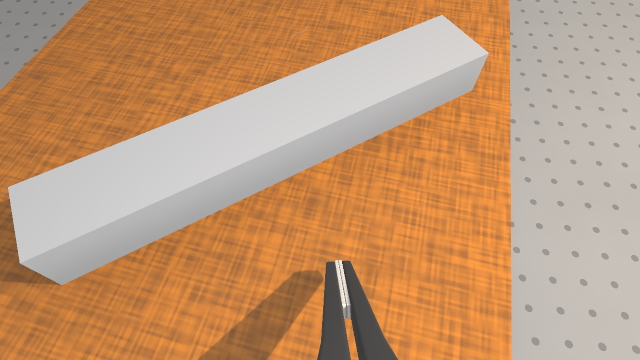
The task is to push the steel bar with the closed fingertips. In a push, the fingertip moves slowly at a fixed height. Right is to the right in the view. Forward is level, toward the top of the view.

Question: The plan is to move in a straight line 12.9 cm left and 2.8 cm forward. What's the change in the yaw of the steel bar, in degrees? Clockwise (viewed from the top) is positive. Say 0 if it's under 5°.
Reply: 10
